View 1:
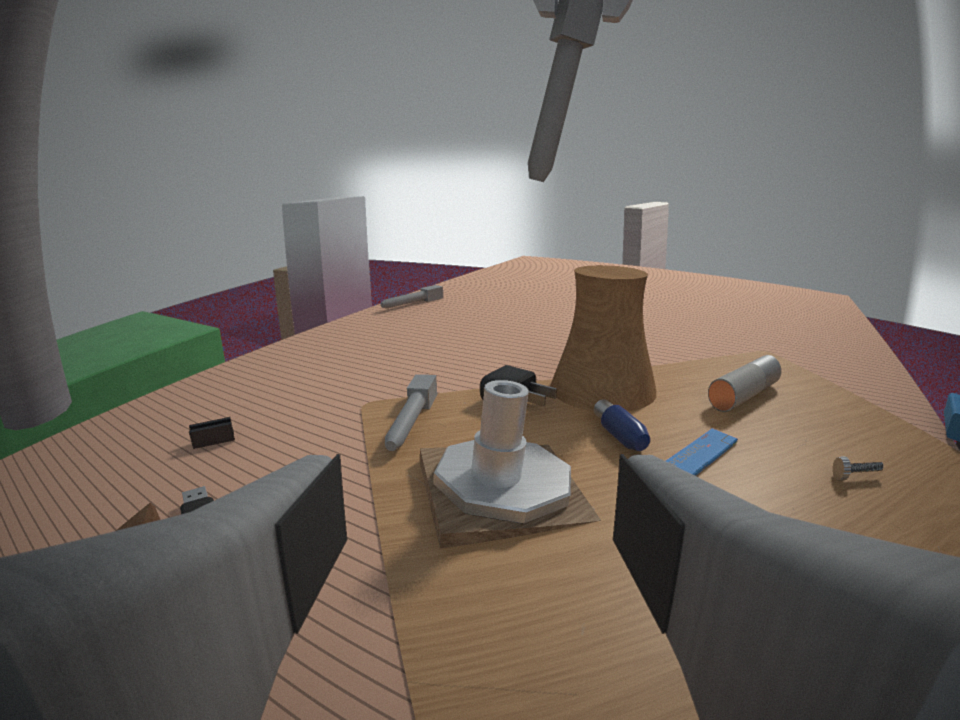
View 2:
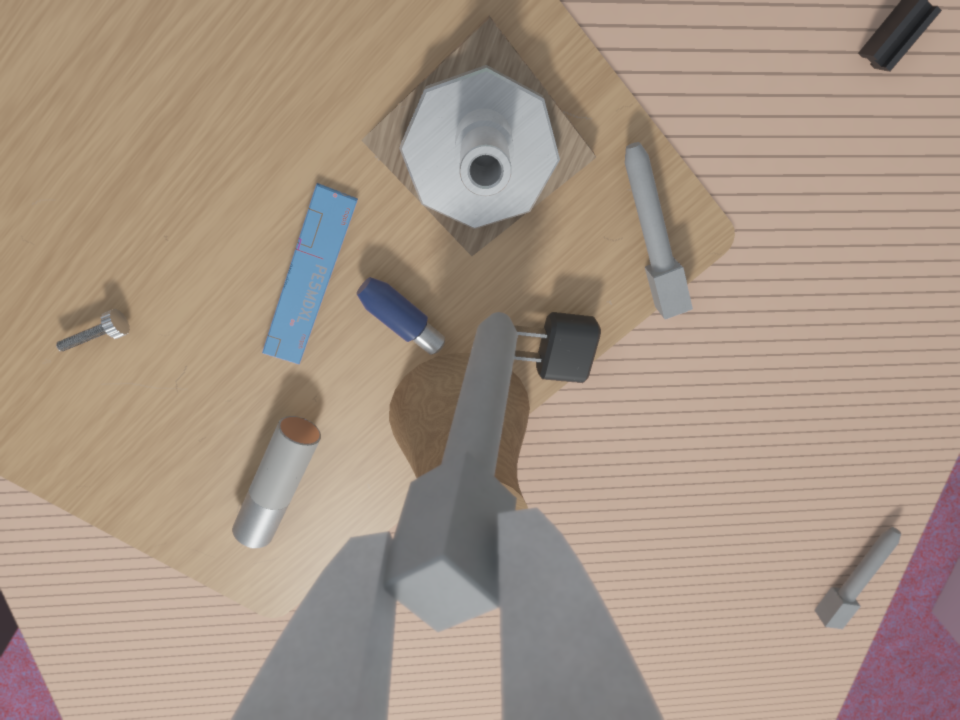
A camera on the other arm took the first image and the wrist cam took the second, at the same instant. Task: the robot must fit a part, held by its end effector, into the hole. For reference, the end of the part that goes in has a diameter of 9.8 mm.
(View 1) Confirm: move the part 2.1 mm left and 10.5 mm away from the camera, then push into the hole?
No. That move goes the wrong way. Swing the part's tail end 8 degrees left and 3 degrees away from the camera, pivoting on its tip. Move the part 2.1 mm left and 10.5 mm towards the camera. Then guide it straight in.
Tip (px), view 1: (536, 180)
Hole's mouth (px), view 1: (506, 388)
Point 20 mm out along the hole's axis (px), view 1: (512, 339)
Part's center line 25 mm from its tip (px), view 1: (552, 118)
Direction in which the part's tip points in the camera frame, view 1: [-0.23, 0.90, 0.37]
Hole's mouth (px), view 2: (485, 171)
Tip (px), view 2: (499, 322)
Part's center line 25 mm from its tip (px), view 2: (486, 383)
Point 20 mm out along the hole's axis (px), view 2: (486, 192)
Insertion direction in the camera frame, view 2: [-0.01, -0.56, 0.83]
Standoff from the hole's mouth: 80.9 mm
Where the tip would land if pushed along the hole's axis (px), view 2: (491, 201)
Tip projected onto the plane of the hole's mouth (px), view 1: (513, 379)
